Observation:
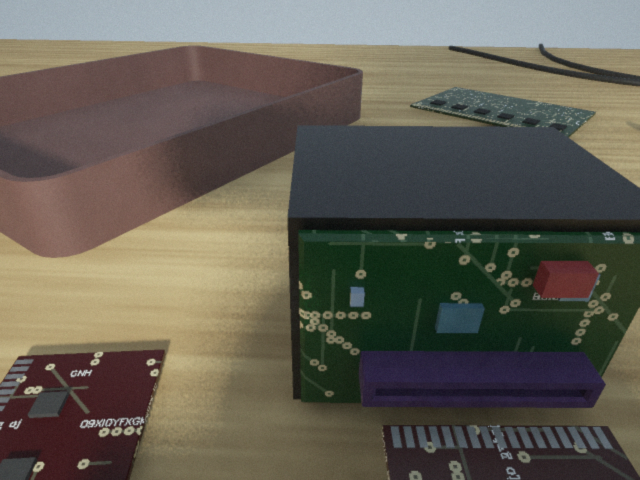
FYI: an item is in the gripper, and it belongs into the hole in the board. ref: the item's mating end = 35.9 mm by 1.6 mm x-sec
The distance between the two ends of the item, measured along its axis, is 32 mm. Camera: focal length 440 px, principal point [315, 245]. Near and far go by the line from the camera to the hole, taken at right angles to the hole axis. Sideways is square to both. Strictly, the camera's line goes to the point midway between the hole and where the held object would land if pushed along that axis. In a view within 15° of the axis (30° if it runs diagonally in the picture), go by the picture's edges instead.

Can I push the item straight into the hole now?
Yes. It's lined up and straight, so push it straight in.
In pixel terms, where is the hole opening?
[481, 395]
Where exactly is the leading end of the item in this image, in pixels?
[493, 427]
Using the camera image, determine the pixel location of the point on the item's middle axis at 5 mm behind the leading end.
[505, 457]
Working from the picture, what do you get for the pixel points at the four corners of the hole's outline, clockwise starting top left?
[376, 390], [589, 391], [584, 399], [375, 398]
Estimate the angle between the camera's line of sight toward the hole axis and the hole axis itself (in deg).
54.4
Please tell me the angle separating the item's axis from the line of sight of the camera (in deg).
58.0
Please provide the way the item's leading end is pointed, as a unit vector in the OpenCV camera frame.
[0.00, -0.55, 0.84]
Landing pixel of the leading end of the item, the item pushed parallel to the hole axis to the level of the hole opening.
[481, 395]
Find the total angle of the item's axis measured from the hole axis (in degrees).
0.0
